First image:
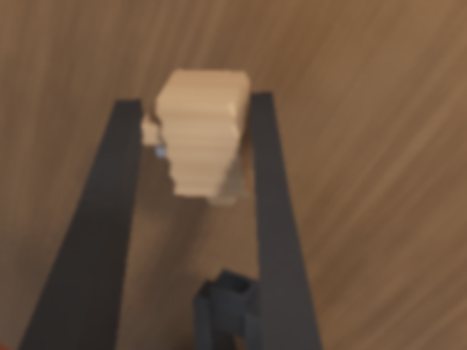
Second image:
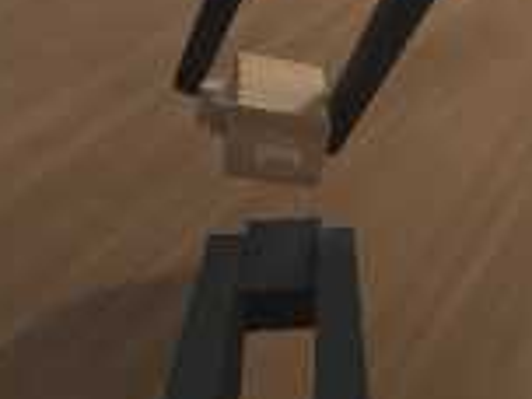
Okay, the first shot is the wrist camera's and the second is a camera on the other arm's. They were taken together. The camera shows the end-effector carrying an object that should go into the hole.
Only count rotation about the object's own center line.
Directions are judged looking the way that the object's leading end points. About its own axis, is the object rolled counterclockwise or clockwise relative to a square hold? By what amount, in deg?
clockwise, 14°
